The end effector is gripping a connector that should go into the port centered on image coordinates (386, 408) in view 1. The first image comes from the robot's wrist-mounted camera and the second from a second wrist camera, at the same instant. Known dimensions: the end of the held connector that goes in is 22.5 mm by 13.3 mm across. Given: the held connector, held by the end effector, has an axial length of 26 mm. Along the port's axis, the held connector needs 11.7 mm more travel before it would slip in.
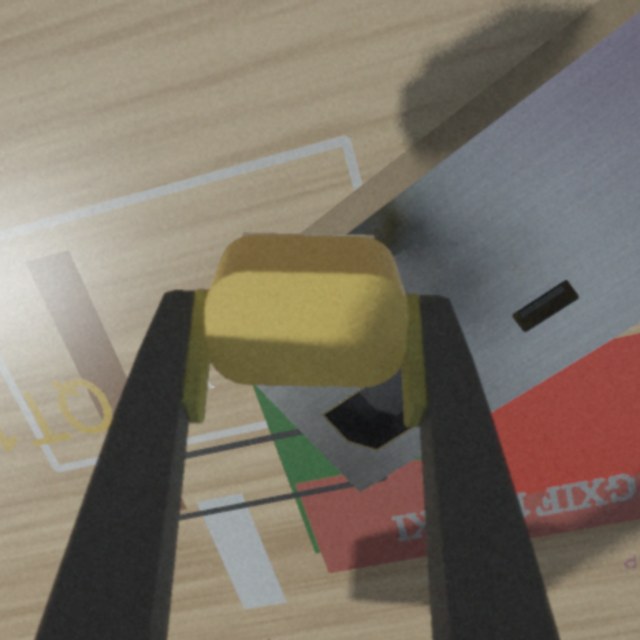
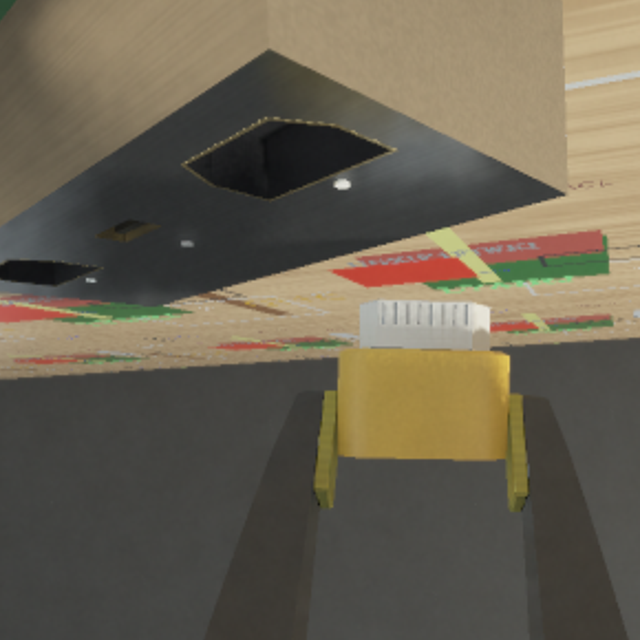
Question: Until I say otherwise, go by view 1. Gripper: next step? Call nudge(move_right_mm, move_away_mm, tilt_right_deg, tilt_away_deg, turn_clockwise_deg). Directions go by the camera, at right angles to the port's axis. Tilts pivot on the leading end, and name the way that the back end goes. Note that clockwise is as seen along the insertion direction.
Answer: nudge(16.1, 35.9, -4, 1, -41)
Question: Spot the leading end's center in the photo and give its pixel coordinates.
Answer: (307, 269)
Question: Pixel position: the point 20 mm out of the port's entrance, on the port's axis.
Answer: (390, 466)
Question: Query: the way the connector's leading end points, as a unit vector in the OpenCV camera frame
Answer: [-0.01, -0.43, 0.90]
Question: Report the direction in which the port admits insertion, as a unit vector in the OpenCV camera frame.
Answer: [0.05, -0.44, 0.90]
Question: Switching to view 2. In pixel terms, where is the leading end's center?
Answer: (425, 306)
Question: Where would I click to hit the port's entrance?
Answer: (278, 161)
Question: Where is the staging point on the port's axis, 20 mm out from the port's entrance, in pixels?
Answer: (286, 334)
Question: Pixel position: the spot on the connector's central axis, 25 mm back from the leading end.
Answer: (422, 449)
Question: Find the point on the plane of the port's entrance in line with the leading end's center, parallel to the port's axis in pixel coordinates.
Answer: (422, 238)
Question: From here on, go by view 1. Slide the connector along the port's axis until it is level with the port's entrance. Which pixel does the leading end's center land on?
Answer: (312, 247)
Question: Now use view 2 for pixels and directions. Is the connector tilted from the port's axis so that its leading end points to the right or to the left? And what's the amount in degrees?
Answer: right, 3°
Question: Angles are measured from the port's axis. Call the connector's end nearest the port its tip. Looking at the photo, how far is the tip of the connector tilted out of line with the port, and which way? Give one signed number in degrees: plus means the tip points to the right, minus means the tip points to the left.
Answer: 3°
